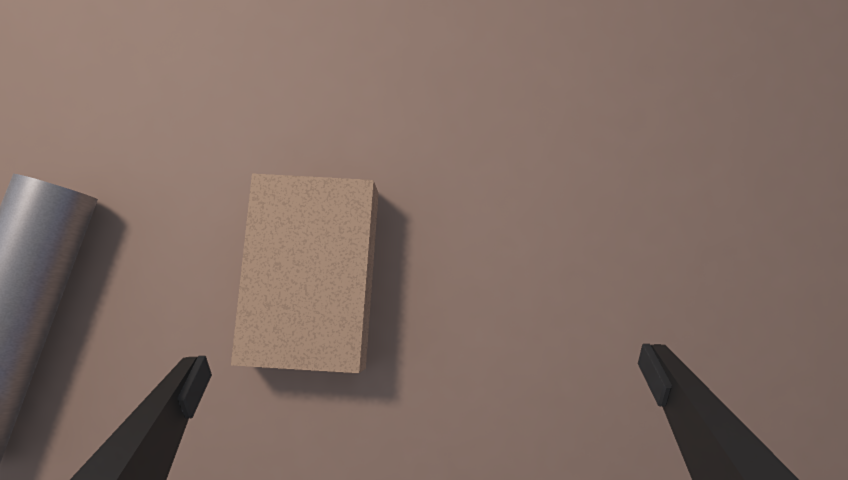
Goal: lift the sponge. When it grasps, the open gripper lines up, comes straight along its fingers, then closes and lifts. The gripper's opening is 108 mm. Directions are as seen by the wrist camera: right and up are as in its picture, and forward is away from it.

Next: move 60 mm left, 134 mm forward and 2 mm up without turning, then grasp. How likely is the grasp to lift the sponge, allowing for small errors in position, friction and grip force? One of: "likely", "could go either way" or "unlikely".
likely

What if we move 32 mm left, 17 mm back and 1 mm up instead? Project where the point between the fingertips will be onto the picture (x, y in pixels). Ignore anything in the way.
[279, 373]

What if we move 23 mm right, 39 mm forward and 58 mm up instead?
[493, 152]

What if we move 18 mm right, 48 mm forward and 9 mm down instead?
[477, 353]
